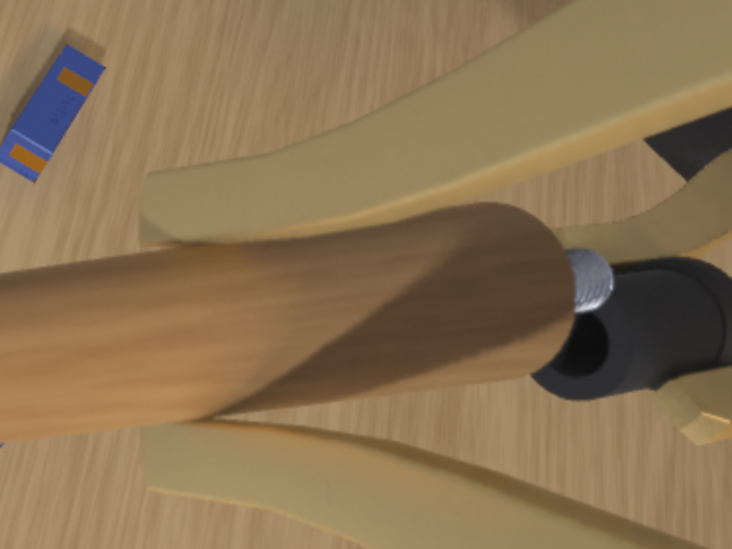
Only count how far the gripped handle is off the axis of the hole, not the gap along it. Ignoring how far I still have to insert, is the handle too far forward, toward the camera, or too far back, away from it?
It's too far forward.

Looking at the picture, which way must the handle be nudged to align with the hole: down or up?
Down

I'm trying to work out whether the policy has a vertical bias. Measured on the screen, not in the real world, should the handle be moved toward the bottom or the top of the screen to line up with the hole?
Bottom

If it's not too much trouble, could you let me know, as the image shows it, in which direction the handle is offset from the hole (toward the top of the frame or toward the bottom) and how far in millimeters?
Toward the top of the frame, 7.5 mm
